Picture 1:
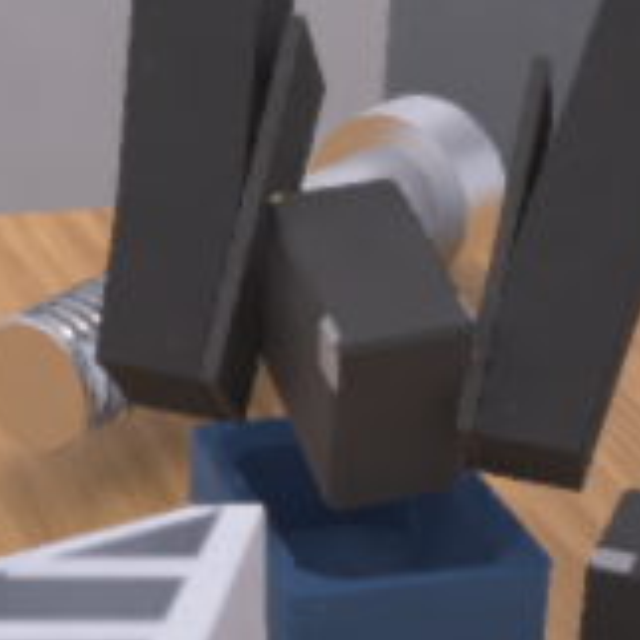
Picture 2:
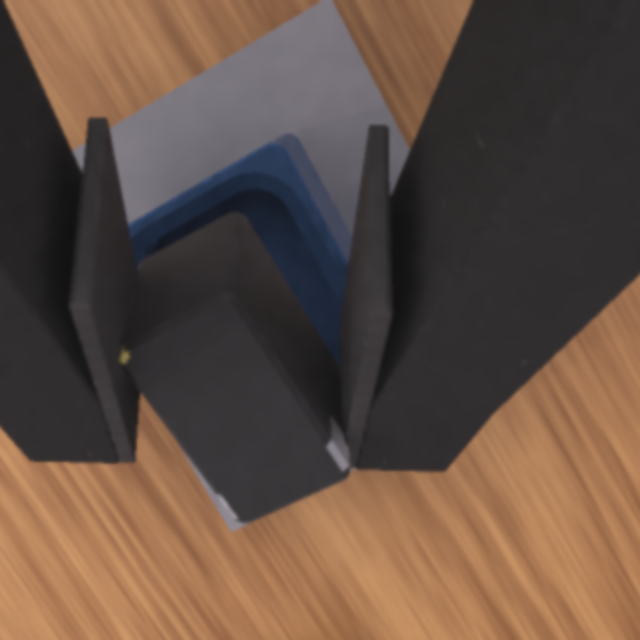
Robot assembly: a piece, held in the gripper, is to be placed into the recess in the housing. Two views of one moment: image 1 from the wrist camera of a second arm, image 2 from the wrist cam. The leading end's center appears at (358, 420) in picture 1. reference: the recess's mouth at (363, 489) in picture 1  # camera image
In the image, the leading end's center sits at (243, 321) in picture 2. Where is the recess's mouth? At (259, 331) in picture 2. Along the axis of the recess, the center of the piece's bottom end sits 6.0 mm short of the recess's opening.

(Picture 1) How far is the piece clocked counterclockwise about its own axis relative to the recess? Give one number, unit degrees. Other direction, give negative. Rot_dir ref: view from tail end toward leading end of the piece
0.0

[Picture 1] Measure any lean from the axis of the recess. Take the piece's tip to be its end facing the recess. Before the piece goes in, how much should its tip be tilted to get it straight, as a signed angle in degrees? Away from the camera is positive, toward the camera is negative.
-17.2°

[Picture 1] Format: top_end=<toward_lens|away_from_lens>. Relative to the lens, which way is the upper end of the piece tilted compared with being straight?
top_end=toward_lens

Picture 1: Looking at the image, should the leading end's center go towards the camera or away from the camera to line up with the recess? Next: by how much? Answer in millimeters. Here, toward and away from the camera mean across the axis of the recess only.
Towards, 2.5 mm

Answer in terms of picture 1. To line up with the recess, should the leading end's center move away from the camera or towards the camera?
Towards

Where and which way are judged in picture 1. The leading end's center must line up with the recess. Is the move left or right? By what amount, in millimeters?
Right, 0.9 mm

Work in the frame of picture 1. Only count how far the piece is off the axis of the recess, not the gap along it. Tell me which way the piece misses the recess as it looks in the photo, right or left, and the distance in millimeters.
Left, 0.9 millimeters

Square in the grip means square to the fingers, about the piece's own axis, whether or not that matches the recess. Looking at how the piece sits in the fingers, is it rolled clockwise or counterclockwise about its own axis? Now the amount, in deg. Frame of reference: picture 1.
Counterclockwise, 31.4°
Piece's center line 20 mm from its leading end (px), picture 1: (368, 256)
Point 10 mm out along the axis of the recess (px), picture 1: (369, 394)
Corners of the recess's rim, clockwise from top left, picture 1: (224, 433), (404, 416), (515, 550), (315, 574)
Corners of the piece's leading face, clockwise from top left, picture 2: (142, 264), (237, 212), (339, 375), (248, 418)
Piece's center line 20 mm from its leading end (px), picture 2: (235, 418)
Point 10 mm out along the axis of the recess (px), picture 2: (252, 349)
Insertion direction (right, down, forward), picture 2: [0.06, -0.27, 0.96]
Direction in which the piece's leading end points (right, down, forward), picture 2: [0.02, -0.54, 0.84]
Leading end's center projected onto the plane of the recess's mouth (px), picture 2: (248, 311)
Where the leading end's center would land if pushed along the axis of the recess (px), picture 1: (354, 477)
